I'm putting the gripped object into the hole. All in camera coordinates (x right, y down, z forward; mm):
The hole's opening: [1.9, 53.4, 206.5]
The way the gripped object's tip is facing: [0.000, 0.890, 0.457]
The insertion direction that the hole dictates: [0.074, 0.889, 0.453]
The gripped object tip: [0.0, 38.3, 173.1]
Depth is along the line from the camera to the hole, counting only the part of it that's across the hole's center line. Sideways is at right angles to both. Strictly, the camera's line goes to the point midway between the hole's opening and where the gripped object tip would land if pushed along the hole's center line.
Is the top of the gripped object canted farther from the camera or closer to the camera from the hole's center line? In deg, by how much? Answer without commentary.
closer, 0.4°

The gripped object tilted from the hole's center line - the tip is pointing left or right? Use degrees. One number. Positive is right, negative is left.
-4.2

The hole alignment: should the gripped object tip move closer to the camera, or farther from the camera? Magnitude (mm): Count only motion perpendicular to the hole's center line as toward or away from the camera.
farther, 22.9 mm
